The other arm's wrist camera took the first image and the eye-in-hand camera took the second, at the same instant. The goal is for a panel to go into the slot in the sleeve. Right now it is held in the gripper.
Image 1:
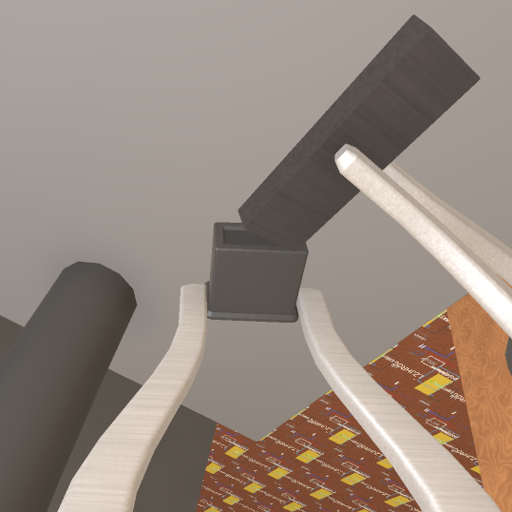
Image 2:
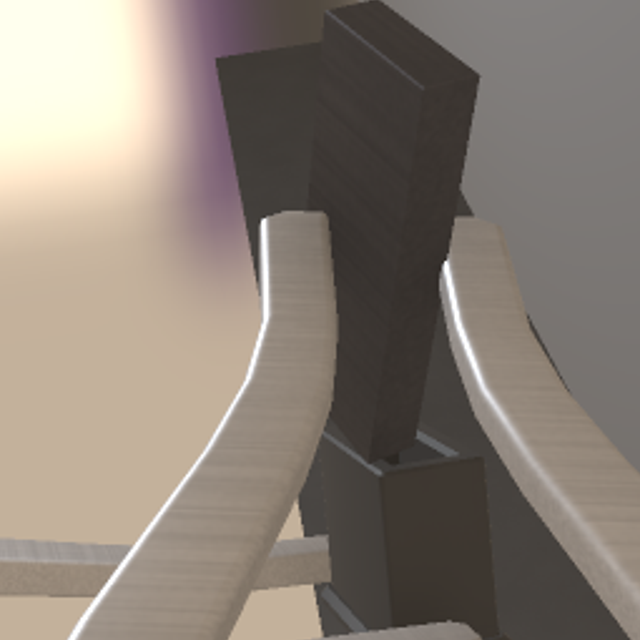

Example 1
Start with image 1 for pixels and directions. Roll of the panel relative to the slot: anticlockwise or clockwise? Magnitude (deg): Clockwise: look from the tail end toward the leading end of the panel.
13.1 degrees anticlockwise

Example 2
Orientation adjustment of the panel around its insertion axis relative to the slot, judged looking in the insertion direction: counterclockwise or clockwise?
clockwise

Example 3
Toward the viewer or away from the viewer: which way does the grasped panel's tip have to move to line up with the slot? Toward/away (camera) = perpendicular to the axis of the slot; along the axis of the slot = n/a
Away

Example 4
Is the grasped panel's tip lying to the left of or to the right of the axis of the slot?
Right

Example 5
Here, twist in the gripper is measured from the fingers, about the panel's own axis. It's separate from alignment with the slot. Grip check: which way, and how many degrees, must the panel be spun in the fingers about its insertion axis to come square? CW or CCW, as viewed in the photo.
CW 28.6°

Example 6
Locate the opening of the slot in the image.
[259, 236]

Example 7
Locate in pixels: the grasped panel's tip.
[266, 231]

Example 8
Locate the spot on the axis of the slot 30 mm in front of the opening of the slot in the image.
[277, 121]

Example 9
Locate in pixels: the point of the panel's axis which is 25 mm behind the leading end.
[344, 152]

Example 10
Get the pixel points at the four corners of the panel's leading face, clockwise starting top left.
[237, 210], [287, 234], [294, 252], [243, 228]

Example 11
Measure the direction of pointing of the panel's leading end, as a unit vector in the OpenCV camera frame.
[-0.56, 0.61, 0.56]

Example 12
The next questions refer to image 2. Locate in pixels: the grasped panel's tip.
[351, 408]

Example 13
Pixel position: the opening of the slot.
[395, 440]

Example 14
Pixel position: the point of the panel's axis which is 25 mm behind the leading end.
[372, 245]

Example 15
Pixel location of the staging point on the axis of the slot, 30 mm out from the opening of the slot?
[374, 197]

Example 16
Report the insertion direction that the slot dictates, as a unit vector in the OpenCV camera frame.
[0.10, 0.99, 0.07]

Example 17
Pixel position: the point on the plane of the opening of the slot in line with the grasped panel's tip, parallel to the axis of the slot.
[355, 448]

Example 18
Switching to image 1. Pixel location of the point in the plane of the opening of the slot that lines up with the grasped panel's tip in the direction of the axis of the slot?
[263, 248]

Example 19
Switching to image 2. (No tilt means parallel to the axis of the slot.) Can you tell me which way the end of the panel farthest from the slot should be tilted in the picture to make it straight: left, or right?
Left
